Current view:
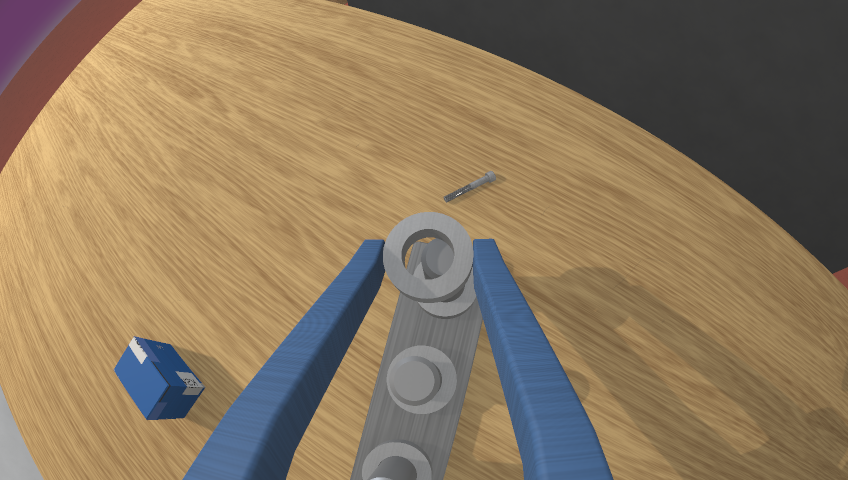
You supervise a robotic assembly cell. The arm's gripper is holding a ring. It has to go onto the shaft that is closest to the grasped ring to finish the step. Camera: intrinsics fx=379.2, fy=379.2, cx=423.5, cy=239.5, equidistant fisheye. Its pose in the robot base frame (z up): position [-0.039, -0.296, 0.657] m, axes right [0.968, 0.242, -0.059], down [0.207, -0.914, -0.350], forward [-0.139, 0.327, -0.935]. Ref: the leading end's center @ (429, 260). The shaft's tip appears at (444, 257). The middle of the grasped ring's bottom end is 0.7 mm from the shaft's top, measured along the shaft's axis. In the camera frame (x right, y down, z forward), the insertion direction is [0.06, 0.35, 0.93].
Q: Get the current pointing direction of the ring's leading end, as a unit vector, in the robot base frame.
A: [0.02, 0.02, -1.00]

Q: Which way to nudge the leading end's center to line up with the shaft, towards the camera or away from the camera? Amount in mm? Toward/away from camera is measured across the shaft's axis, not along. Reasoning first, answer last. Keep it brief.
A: Leading end at (429, 260), shaft at (444, 257)
Gap along the axis ≈ 0.7 mm
Pushed straight on, it lands at (429, 261)
Its miss has a component of 2.8 px towards the camera
Scale that way ≈ 2.55 px/mm
Offset = 2.8 / 2.55 = 1.1 mm
Final answer: away, 1.1 mm

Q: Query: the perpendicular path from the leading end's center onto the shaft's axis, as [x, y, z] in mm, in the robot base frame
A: [5.2, 2.9, 0.0]

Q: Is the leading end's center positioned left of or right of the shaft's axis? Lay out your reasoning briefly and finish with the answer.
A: Leading end at (429, 260), shaft at (444, 257)
Gap along the axis ≈ 0.7 mm
Pushed straight on, it lands at (429, 261)
Its miss has a component of 15.6 px left
Scale that way ≈ 2.67 px/mm
Offset = 15.6 / 2.67 = 5.8 mm
Final answer: left

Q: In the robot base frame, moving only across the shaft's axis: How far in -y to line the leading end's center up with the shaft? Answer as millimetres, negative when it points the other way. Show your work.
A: Move right ≈ 5.8 mm, along [0.95, 0.31, 0.00]
Move away from the camera ≈ 1.1 mm, along [-0.31, 0.95, 0.00]
y: 5.8 × 0.31 + 1.1 × 0.95 = 2.8 mm
Final answer: -2.8
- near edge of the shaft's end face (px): (446, 275)
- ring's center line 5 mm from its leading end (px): (428, 257)
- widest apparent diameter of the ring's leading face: 85 px
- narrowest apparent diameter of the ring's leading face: 81 px
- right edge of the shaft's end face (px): (463, 255)
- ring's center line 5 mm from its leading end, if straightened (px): (428, 256)
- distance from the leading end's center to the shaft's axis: 5.9 mm
